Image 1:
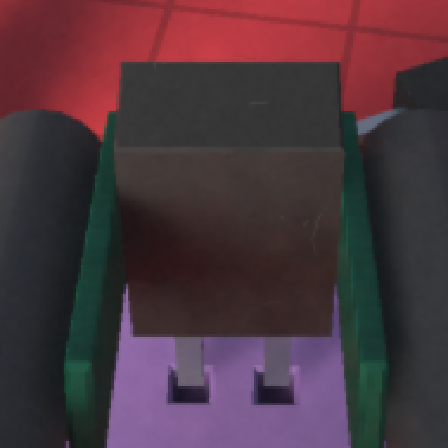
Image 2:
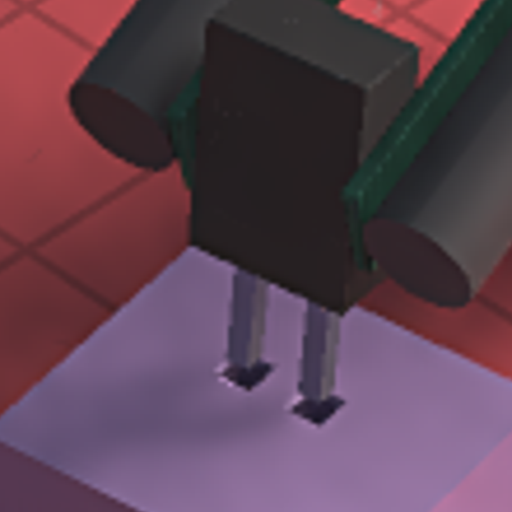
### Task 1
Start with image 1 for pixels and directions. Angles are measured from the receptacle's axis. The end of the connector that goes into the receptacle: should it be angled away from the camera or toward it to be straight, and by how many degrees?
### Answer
Toward the camera, 4°
